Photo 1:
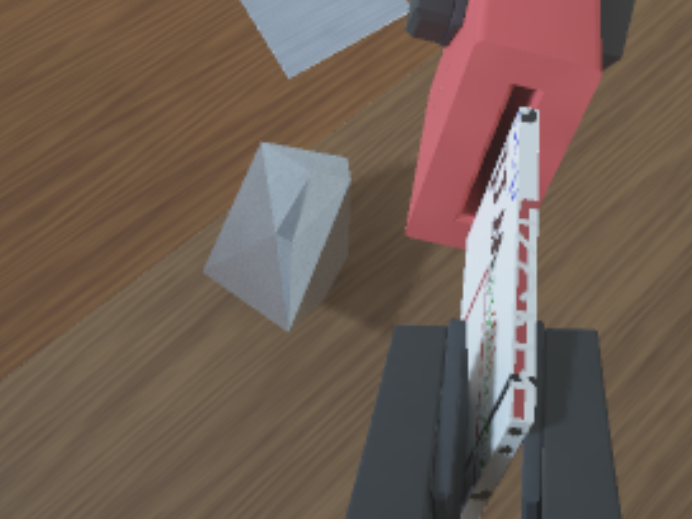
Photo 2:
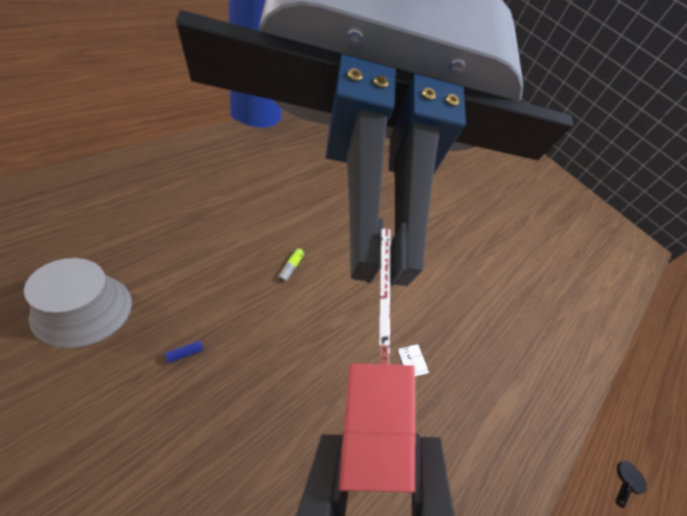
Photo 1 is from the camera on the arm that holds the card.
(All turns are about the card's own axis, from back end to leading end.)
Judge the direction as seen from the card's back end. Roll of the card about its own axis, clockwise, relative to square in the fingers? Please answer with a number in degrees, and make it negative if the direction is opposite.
15.3

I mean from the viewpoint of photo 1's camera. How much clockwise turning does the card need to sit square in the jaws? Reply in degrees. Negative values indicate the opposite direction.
-15.3

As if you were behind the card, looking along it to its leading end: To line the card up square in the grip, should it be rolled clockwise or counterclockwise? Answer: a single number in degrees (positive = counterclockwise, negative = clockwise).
15.3
